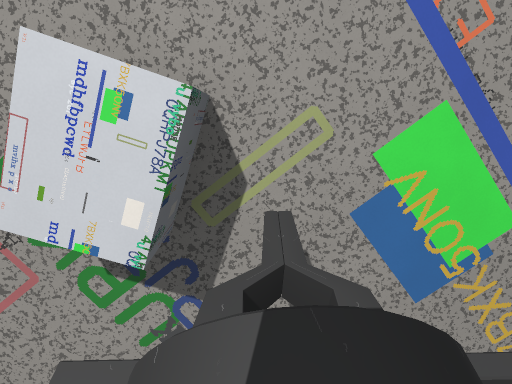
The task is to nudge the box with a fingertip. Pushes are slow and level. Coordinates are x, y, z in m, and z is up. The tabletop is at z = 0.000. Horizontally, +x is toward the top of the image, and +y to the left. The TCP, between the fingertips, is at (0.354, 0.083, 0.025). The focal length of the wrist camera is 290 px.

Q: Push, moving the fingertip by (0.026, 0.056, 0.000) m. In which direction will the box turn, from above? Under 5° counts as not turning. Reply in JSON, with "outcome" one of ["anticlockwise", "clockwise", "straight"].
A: {"outcome": "straight"}

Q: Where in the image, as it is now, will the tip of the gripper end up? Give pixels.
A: (121, 160)

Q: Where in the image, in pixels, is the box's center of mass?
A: (115, 153)

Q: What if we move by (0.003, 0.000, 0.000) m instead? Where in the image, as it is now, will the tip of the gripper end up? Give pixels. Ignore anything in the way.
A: (277, 220)

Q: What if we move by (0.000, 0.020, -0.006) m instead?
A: (225, 223)

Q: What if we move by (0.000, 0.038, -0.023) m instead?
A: (188, 210)

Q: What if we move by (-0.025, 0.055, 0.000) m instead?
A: (138, 288)

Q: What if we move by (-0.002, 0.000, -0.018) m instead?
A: (273, 218)
